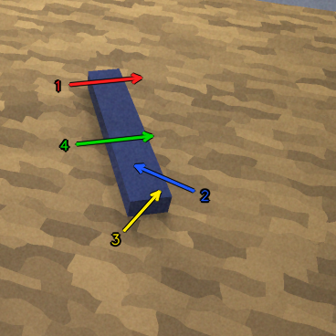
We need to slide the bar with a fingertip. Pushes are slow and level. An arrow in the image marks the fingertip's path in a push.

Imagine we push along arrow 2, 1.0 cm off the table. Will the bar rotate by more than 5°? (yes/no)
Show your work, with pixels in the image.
The push goes from (193, 190) to (135, 165).
In the image, it goes mostly left.
The center of mass is at (122, 132).
The push's line passes below the center of mass.
Pushing left, below the center of mass, turns it clockwise.
Answer: yes
